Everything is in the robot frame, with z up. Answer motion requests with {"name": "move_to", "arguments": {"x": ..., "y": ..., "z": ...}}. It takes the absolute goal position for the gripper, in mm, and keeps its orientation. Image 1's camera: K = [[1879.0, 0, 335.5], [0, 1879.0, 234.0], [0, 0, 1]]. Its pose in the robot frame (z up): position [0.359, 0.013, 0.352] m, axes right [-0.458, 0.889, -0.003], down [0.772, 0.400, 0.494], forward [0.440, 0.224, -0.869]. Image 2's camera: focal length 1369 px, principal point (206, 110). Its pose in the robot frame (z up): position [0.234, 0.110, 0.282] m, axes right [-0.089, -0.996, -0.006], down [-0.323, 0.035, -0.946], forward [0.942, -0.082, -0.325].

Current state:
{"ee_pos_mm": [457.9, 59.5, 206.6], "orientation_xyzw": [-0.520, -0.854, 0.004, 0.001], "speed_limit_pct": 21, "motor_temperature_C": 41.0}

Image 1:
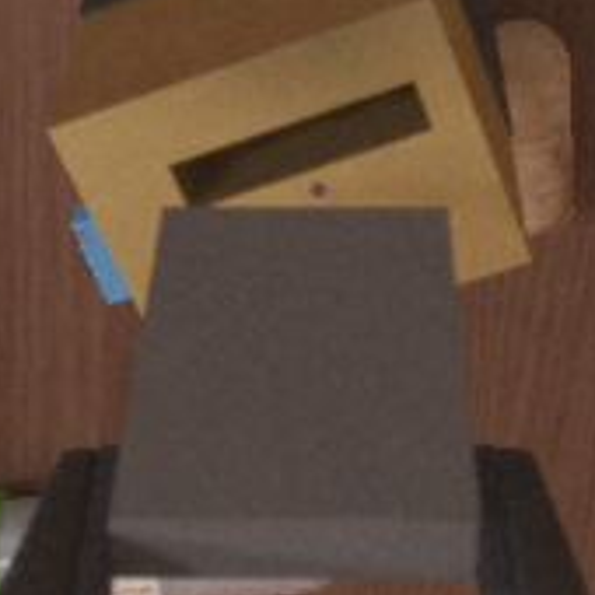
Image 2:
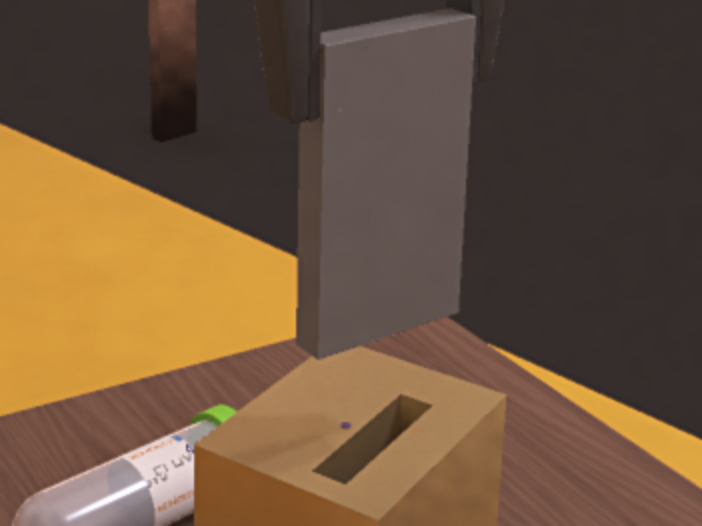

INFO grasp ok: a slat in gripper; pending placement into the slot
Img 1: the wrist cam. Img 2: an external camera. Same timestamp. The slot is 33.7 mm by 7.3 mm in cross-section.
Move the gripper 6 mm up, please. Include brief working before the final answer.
Now at [457.9, 59.5, 206.6]
Move by [0.0, 0.0, 6.0]
x: 457.9 + 0.0 = 457.9
y: 59.5 + 0.0 = 59.5
z: 206.6 + 6.0 = 212.6
Answer: {"name": "move_to", "arguments": {"x": 457.9, "y": 59.5, "z": 212.6}}
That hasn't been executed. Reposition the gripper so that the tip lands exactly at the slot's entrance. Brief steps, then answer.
Now at [457.9, 59.5, 206.6]
Move by [1.7, -0.4, -24.1]
x: 457.9 + 1.7 = 459.6
y: 59.5 - 0.4 = 59.1
z: 206.6 - 24.1 = 182.5
Answer: {"name": "move_to", "arguments": {"x": 459.6, "y": 59.1, "z": 182.5}}
